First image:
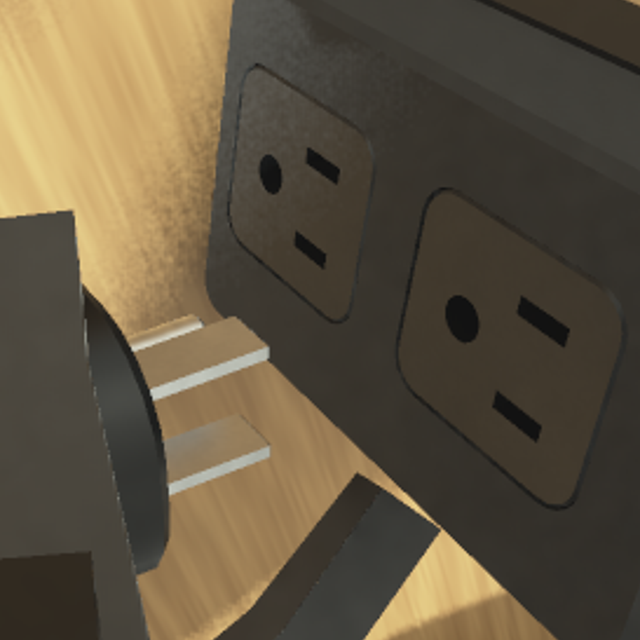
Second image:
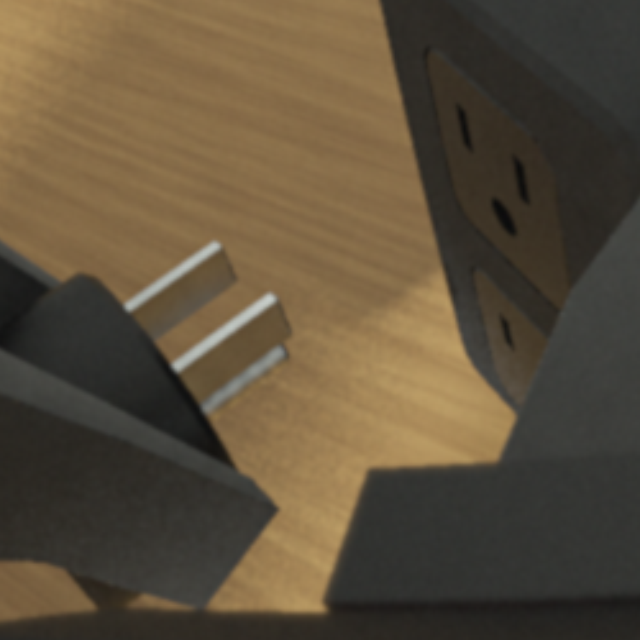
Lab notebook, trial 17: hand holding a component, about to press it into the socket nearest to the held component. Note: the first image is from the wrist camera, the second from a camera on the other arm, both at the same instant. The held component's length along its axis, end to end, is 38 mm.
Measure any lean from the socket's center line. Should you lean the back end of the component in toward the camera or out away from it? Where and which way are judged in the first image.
toward
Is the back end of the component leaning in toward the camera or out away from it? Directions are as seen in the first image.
away
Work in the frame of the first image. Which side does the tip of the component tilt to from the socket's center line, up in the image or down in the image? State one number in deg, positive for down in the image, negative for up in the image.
-5
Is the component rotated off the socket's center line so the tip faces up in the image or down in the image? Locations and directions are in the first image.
up
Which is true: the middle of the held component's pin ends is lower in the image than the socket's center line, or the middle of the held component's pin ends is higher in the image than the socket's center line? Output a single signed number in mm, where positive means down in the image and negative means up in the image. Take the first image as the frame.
-5.6
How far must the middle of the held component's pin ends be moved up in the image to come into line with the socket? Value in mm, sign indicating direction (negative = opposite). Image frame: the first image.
-5.6
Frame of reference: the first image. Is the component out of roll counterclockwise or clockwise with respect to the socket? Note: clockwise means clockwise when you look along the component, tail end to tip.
counterclockwise
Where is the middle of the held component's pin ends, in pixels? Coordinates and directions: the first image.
(229, 360)
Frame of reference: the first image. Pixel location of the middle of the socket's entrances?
(496, 345)
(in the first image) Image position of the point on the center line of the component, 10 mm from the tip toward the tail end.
(145, 391)
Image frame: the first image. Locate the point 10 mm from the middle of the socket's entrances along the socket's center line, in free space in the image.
(422, 365)
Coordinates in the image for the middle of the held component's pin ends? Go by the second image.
(267, 314)
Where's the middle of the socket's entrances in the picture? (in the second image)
(497, 184)
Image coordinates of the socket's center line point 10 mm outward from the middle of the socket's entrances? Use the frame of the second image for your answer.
(430, 222)
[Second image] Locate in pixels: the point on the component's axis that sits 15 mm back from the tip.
(169, 386)
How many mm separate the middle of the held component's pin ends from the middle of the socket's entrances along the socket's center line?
32.3 mm
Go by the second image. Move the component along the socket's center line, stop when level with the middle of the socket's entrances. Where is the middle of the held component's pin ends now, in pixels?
(484, 189)
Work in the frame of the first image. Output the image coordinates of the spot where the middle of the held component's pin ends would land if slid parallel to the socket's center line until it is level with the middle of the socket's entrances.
(480, 297)
